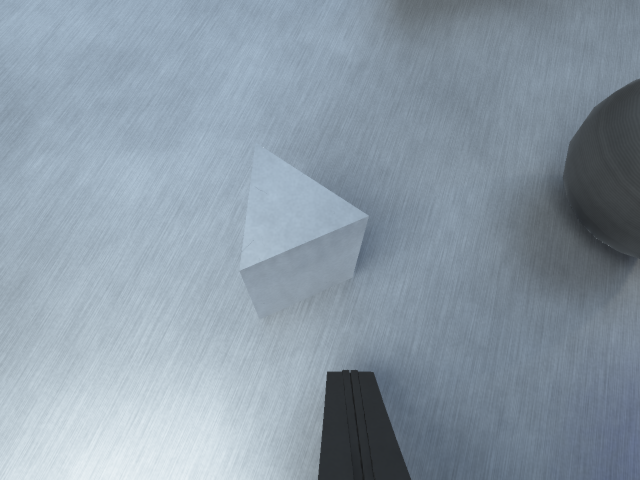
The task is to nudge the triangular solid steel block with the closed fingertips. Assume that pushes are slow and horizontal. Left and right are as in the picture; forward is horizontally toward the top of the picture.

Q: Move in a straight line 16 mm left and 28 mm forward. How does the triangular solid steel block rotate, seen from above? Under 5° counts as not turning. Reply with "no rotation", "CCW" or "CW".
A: CW

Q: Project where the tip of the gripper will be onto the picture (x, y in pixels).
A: (287, 278)

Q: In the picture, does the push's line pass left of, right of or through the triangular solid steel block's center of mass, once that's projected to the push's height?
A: Left of it

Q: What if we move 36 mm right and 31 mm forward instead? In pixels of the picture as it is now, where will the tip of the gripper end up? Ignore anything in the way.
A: (471, 269)

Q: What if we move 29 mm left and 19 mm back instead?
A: (228, 466)
